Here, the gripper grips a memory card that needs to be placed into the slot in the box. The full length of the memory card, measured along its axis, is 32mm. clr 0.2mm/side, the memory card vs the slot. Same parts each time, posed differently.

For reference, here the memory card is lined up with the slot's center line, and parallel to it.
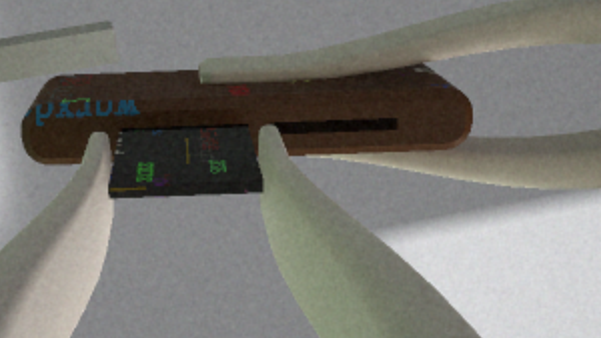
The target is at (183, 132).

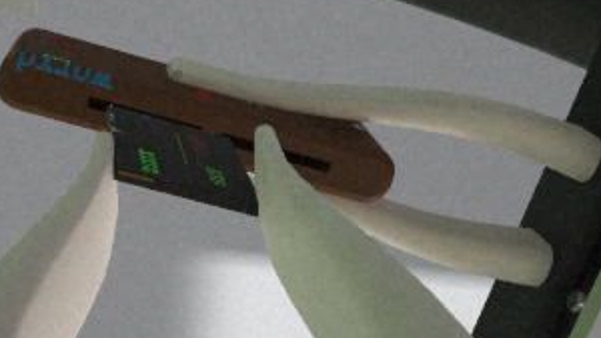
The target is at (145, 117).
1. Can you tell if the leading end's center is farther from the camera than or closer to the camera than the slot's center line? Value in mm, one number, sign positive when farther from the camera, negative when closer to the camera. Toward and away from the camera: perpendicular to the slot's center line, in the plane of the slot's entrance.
-2.8

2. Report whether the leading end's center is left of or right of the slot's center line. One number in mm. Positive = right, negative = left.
+4.4

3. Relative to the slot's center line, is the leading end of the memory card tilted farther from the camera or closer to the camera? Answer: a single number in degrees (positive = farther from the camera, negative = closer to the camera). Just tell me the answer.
-3
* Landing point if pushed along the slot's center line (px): (165, 102)

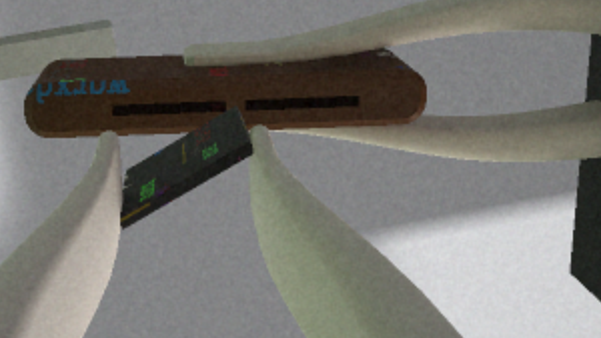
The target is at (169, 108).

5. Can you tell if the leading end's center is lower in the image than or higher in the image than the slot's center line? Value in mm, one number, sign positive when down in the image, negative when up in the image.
+0.7

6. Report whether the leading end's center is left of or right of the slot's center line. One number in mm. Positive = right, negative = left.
+2.9

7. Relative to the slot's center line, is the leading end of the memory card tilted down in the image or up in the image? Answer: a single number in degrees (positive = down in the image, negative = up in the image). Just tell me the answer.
+4
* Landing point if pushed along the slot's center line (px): (182, 111)

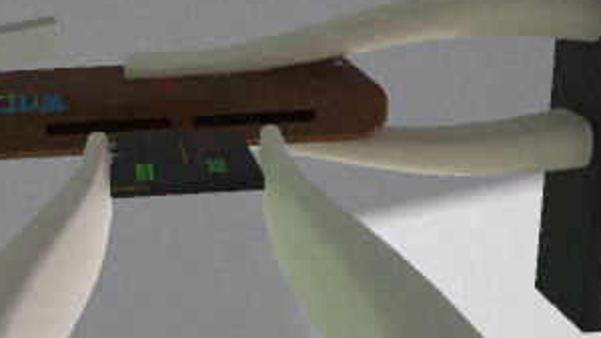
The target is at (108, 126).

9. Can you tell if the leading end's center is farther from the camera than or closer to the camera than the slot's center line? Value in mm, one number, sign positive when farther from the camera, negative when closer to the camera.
+1.8

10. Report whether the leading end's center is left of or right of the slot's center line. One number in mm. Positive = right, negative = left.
+12.5

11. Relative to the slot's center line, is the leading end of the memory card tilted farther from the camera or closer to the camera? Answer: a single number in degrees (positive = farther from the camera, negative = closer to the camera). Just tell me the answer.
+2
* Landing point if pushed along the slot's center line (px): (173, 129)

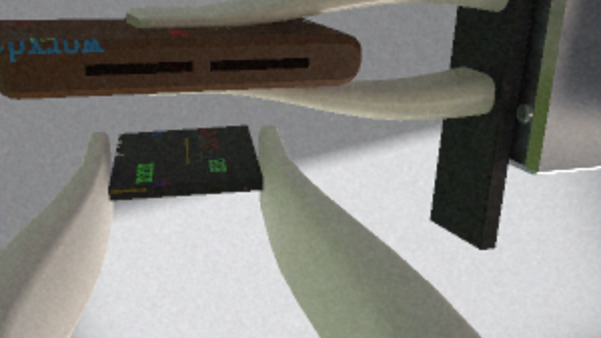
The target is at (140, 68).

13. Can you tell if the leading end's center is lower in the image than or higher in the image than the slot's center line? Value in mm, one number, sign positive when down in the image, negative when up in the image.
+6.3

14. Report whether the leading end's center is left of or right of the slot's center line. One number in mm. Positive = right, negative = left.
-0.7
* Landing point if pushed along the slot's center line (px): (137, 97)

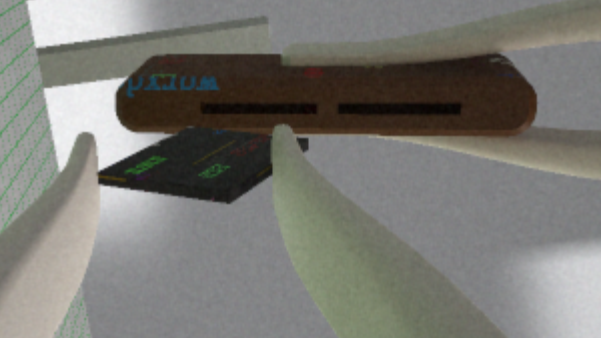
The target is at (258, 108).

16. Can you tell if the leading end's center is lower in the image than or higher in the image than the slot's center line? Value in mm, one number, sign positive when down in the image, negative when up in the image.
0.0

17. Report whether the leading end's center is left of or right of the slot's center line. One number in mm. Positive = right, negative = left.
0.0
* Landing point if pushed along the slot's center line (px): (258, 108)
